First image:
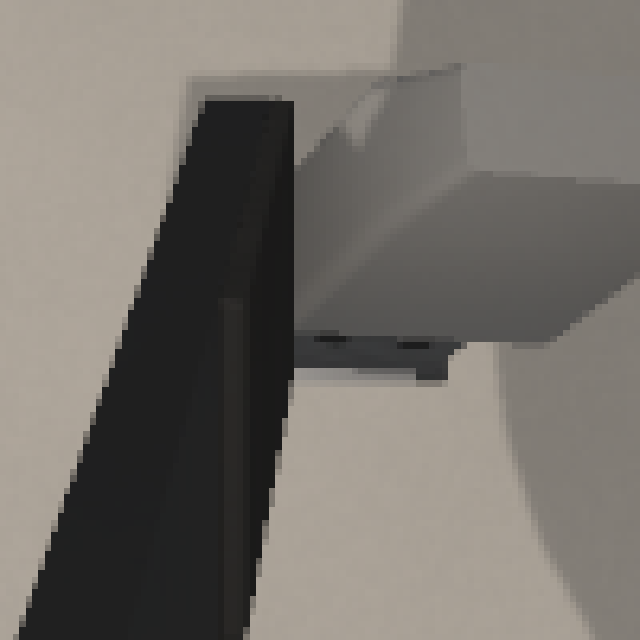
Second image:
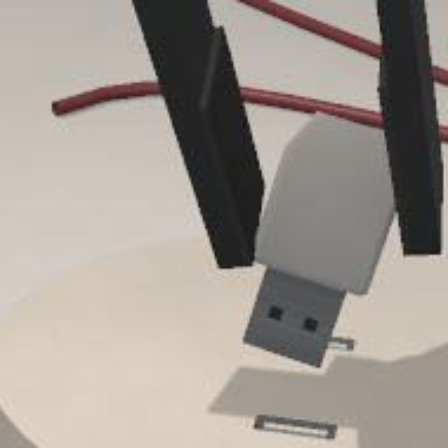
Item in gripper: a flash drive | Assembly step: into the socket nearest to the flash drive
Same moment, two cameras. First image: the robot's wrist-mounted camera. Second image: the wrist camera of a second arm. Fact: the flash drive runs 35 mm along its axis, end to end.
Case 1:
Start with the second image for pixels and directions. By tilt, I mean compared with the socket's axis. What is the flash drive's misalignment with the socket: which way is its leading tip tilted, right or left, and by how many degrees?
Left, 14 degrees
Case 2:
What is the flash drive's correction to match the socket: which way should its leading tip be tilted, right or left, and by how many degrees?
Right, 14 degrees
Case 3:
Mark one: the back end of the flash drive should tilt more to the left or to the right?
left
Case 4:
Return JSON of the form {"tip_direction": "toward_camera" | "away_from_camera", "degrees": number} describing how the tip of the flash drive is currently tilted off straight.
{"tip_direction": "toward_camera", "degrees": 15}
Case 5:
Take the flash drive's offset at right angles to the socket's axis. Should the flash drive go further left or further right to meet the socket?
right
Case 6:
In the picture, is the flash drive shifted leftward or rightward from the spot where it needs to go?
It's shifted leftward.
